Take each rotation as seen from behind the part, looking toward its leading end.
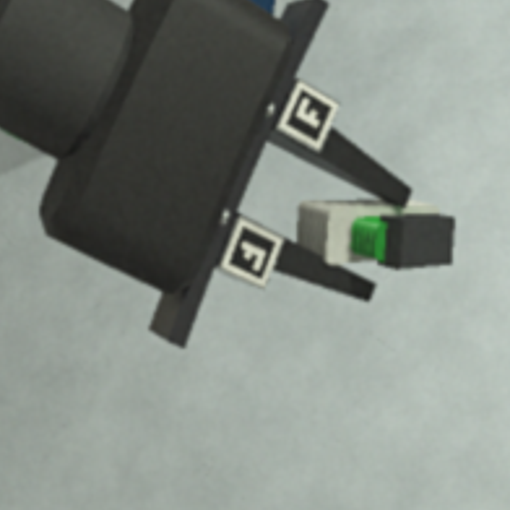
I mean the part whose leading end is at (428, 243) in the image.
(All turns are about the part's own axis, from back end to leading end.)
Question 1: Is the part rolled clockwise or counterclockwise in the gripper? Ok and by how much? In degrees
23.3° clockwise
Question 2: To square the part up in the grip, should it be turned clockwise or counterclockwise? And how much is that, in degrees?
23.3° counterclockwise
